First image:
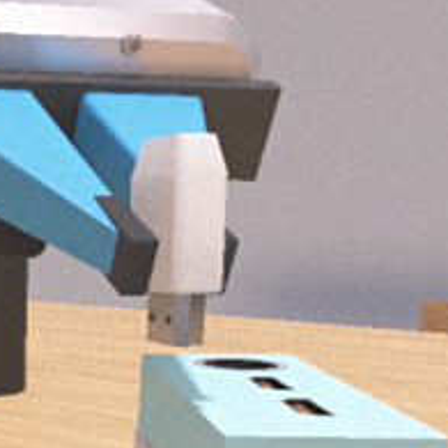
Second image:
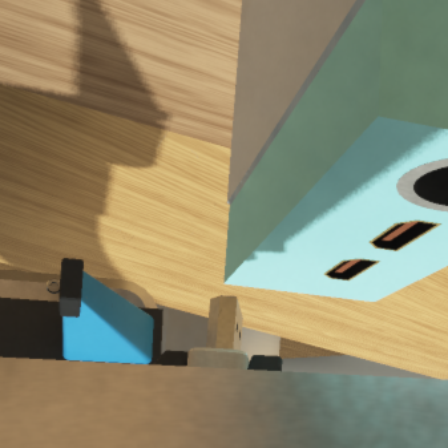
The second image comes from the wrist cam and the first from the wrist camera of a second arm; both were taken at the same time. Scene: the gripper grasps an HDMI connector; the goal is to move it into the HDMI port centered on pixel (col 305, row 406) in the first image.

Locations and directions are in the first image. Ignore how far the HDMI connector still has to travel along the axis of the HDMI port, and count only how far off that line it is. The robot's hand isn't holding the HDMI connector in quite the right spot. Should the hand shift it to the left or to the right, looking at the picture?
It should shift it to the right.
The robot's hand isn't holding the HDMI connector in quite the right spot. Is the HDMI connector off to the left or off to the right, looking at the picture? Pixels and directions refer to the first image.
It's off to the left.
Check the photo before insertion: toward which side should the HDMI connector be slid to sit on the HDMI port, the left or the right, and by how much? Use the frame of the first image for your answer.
The right, 22.7 mm
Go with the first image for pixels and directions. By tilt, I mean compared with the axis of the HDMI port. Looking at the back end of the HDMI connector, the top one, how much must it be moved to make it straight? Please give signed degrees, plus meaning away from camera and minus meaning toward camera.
-1.8°
